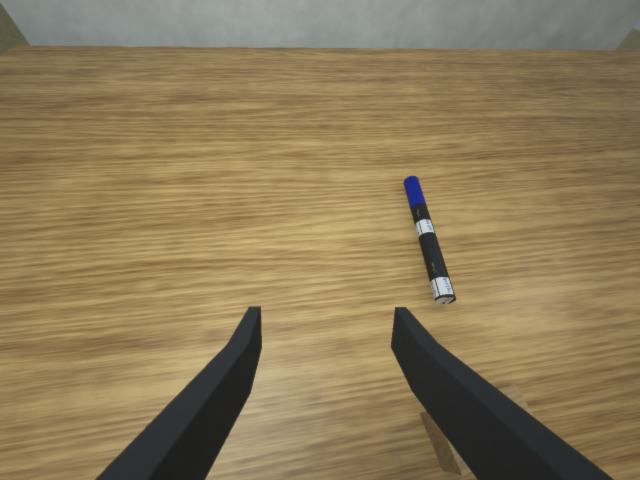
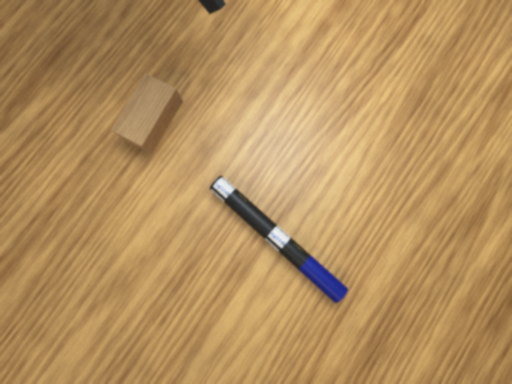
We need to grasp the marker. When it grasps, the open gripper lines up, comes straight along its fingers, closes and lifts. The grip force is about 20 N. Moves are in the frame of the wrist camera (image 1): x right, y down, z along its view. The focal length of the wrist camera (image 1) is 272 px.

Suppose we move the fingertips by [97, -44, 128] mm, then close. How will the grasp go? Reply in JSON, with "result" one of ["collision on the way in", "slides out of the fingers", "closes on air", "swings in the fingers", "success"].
{"result": "closes on air"}

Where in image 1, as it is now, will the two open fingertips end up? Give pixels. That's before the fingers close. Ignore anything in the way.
[404, 229] and [463, 230]

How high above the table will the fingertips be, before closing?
27 mm
